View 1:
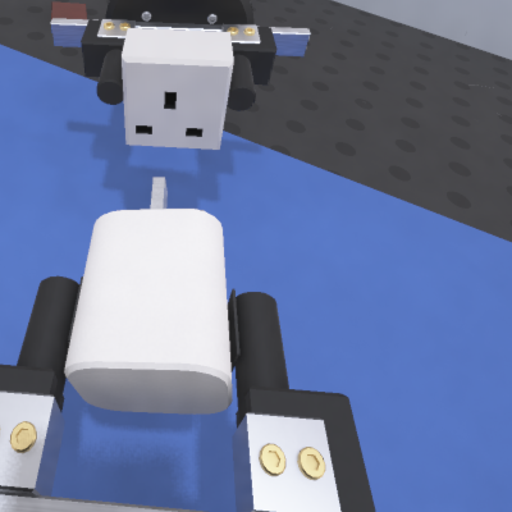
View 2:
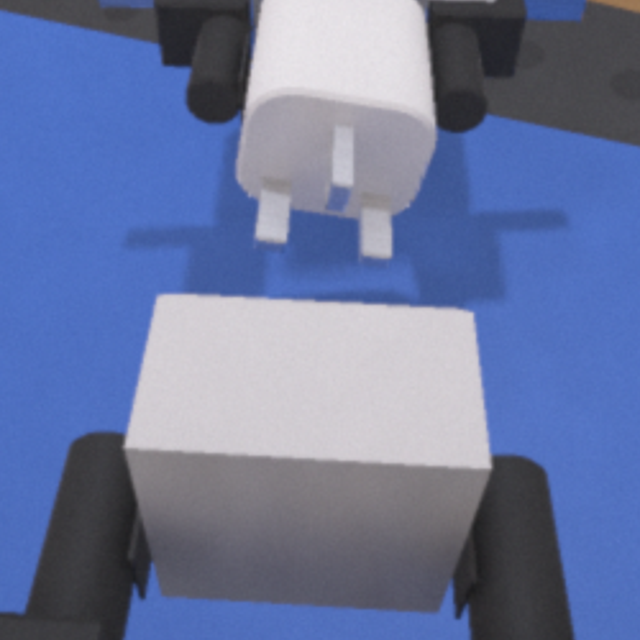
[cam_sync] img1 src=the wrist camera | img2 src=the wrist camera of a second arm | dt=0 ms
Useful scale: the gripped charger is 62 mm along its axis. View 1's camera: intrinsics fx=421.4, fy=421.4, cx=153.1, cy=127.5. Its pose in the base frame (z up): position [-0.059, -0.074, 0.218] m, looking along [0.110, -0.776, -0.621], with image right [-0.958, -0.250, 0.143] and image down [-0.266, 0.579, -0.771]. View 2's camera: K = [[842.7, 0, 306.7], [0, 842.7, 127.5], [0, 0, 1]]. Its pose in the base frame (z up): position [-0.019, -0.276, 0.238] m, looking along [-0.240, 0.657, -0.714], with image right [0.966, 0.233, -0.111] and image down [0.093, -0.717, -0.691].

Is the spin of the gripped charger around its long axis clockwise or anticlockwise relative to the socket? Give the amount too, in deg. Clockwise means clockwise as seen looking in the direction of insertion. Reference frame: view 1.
anticlockwise, 8°
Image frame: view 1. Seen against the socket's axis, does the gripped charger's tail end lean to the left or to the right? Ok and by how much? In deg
0°
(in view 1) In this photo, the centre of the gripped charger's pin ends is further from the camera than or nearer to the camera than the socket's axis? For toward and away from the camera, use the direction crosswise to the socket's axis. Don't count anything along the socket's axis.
further
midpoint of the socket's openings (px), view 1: (169, 114)
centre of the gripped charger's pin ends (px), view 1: (163, 197)
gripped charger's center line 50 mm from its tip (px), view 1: (153, 343)
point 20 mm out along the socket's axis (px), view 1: (167, 148)
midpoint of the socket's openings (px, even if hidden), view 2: (322, 397)
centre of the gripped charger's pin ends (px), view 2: (331, 224)
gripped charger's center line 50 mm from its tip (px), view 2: (336, 68)
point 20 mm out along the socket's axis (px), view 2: (326, 294)
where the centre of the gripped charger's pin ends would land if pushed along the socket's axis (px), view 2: (324, 412)
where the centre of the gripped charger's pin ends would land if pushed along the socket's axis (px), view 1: (168, 122)
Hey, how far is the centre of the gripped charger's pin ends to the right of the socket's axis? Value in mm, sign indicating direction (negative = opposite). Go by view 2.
0.4
